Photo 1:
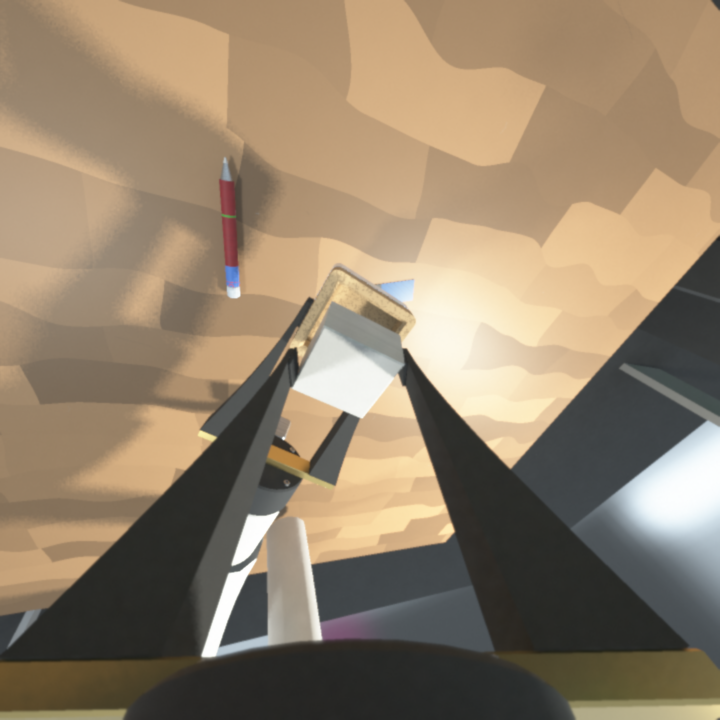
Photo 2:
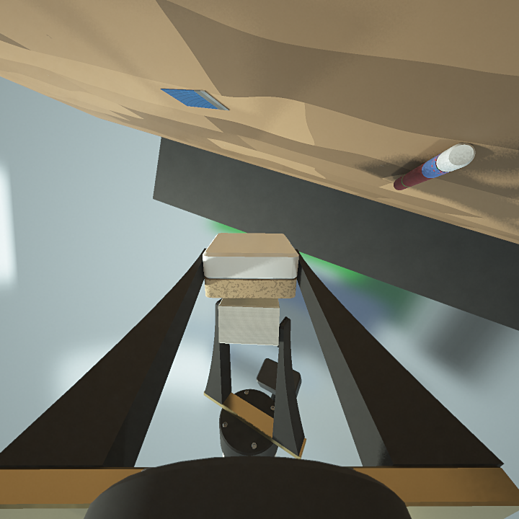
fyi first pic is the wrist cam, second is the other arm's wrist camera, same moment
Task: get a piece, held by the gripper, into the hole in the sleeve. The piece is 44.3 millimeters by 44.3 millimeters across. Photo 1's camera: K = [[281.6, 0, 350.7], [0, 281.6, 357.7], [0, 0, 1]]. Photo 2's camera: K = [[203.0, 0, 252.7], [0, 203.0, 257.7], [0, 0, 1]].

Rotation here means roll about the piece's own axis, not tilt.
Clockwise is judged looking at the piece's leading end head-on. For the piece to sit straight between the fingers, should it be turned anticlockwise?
no

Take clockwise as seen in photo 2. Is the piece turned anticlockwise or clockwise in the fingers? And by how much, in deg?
27 degrees anticlockwise
